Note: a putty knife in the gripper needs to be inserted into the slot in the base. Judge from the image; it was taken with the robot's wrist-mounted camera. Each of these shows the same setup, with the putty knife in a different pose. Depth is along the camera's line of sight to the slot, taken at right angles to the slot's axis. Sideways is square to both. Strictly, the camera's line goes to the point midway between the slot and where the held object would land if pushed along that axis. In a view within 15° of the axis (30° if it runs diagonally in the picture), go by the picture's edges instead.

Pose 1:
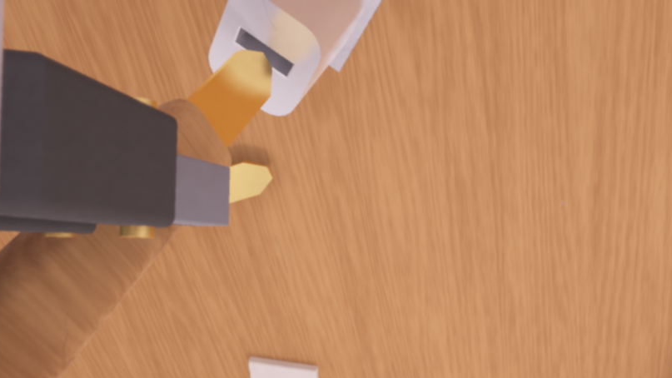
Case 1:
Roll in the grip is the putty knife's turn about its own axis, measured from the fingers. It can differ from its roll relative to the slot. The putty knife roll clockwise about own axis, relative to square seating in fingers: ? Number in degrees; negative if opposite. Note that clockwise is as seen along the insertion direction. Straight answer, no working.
-11
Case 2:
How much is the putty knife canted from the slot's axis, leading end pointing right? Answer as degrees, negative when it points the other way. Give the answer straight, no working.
0
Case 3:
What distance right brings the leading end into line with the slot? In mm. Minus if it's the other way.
-1.9

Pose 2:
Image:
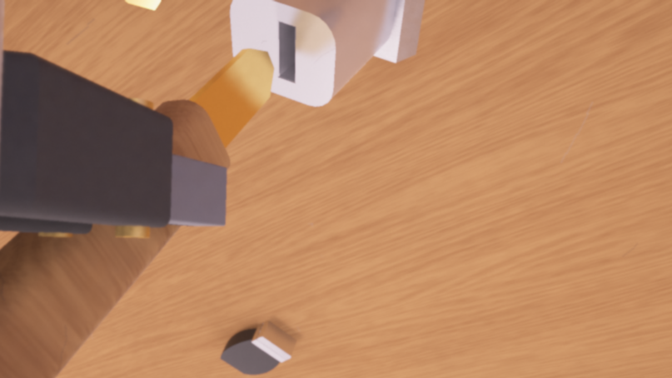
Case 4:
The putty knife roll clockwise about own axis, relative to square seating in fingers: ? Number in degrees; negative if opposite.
0
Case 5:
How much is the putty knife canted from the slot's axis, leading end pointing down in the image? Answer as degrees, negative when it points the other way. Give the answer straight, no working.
-4
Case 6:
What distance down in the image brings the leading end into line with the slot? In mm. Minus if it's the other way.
1.3
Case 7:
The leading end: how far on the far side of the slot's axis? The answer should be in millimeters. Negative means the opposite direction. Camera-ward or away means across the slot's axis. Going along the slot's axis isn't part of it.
1.2

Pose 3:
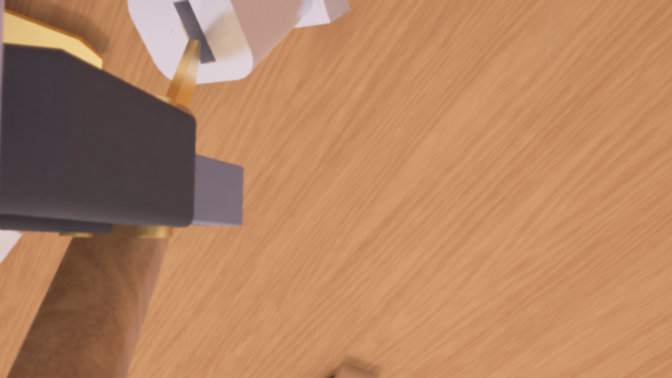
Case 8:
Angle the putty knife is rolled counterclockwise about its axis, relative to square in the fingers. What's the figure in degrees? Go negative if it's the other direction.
-32
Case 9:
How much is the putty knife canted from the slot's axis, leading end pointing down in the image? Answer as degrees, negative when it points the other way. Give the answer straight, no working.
-13
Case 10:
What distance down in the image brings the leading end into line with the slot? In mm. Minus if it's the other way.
-3.6
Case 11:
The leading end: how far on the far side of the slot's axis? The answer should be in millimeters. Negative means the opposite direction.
2.2

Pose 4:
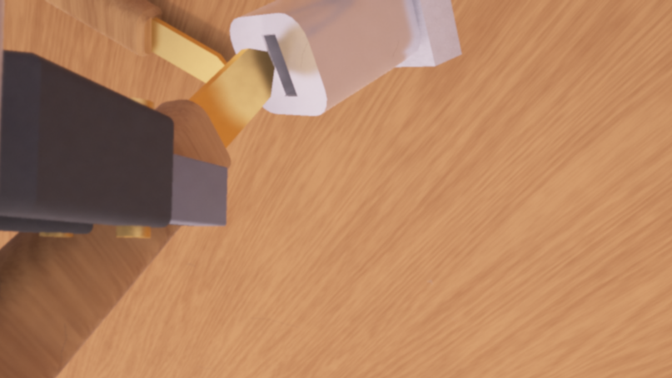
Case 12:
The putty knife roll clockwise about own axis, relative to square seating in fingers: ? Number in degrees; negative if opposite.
-3
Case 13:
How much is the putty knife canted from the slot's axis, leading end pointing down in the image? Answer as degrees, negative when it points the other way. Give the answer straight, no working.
-11
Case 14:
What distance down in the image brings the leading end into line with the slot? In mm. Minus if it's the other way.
2.7
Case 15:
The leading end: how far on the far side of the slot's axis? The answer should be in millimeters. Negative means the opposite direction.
2.1

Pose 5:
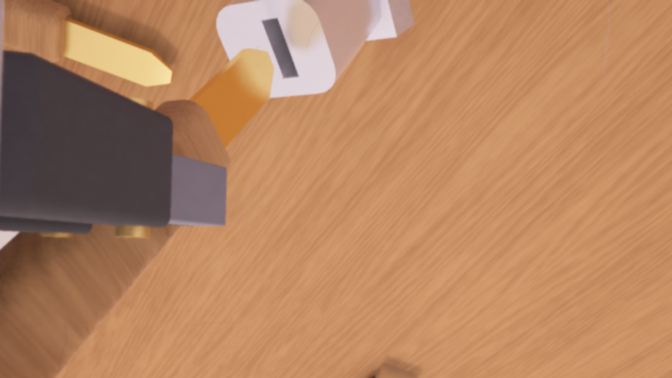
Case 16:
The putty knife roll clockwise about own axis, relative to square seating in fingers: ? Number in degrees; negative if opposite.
0
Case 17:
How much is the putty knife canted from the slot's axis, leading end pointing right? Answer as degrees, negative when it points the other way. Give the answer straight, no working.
0
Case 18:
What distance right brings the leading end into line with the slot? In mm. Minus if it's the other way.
0.0
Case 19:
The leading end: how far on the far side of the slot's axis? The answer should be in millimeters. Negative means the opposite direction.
0.0

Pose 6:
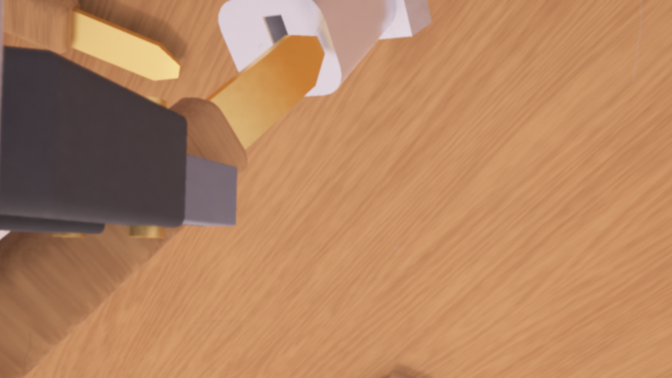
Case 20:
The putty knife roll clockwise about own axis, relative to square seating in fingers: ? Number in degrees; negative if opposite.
-6
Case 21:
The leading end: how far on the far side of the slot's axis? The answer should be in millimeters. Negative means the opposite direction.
-10.7

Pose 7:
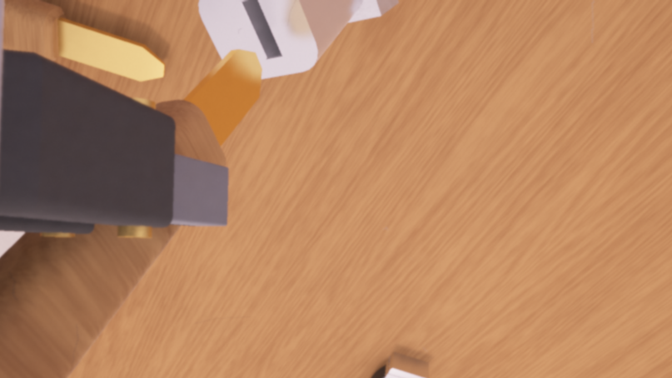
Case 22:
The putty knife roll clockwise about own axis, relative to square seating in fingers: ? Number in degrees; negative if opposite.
0
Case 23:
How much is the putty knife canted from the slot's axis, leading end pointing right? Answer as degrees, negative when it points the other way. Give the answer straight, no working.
-1
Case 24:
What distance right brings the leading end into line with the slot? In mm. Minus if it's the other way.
-5.0
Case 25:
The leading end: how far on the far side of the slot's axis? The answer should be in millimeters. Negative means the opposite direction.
0.2

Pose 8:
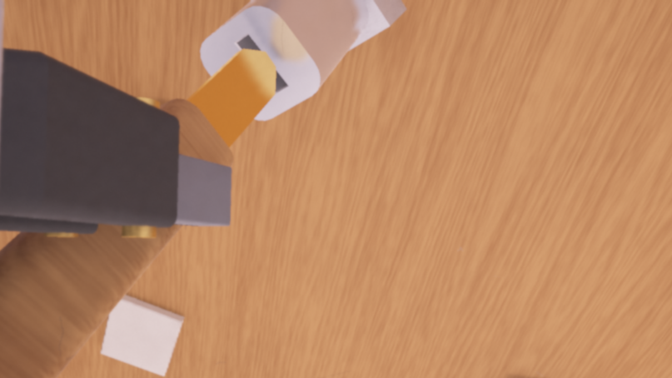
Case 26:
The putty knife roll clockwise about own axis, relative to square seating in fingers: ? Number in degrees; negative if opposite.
-16
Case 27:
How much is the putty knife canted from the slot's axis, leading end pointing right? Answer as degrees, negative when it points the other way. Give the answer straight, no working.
0
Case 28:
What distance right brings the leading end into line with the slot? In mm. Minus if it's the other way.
-0.6
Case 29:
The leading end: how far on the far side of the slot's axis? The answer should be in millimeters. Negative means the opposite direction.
-5.2
